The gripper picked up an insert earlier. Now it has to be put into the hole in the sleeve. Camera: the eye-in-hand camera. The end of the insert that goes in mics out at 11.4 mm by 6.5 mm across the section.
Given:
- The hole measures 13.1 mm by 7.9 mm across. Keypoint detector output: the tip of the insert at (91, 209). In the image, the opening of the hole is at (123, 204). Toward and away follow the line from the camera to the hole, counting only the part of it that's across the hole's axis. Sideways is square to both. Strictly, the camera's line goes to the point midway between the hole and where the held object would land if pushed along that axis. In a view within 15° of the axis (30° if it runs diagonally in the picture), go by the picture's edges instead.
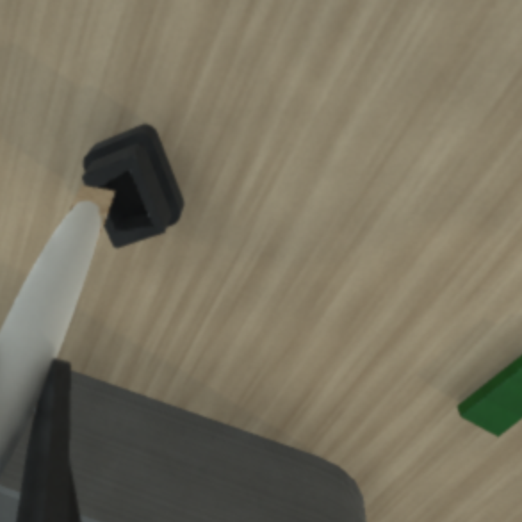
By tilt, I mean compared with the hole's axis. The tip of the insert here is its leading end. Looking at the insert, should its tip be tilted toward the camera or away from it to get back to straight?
away

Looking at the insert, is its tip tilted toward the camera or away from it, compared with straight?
toward

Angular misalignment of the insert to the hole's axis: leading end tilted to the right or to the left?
Left

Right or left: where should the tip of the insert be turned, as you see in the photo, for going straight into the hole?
right

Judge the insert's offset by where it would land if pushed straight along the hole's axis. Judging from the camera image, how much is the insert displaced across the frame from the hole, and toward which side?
5 mm toward the left

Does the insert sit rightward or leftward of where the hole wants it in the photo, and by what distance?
Leftward, 5 mm

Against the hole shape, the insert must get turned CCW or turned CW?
CCW

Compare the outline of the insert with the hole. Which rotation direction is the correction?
Counterclockwise
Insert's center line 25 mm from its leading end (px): (61, 275)
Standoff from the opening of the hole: 8 mm
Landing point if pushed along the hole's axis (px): (101, 194)
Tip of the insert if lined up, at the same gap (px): (115, 220)
